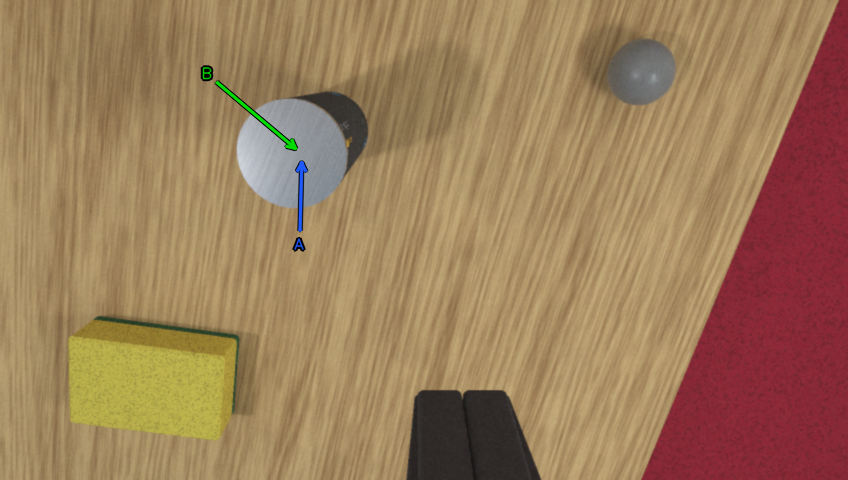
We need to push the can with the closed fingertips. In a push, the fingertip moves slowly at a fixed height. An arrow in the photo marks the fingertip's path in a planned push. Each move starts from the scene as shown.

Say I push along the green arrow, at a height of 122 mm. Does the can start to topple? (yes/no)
yes

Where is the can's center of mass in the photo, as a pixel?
[315, 140]

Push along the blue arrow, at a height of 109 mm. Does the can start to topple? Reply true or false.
true
